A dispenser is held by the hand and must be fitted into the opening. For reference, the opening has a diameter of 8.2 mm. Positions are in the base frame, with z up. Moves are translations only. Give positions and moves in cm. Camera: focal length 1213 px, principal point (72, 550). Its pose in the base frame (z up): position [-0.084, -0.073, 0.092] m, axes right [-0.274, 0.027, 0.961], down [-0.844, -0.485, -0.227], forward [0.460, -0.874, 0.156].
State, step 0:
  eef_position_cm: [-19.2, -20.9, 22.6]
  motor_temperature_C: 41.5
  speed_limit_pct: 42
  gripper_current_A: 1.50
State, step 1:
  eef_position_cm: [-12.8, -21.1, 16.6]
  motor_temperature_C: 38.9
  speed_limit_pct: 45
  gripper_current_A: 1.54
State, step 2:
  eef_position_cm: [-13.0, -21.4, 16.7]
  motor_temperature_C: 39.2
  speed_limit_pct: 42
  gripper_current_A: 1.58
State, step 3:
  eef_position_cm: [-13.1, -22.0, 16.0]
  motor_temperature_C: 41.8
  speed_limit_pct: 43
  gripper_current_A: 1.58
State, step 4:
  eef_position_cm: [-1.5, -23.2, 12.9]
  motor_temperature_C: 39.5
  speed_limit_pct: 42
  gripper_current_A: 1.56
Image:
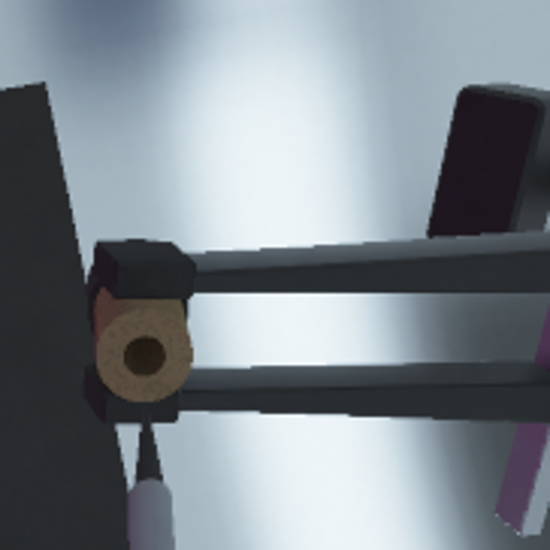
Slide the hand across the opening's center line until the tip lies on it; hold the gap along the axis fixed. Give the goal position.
[-1.3, -22.8, 13.0]
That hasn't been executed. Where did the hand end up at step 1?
[-12.8, -21.1, 16.6]
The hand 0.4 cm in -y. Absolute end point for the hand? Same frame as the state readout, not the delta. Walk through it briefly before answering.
Now at [-1.5, -23.2, 12.9]
Move by [0.0, -0.4, 0.0]
x: -1.5 + 0.0 = -1.5
y: -23.2 - 0.4 = -23.6
z: 12.9 + 0.0 = 12.9
So: [-1.5, -23.6, 12.9]
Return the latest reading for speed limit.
42%
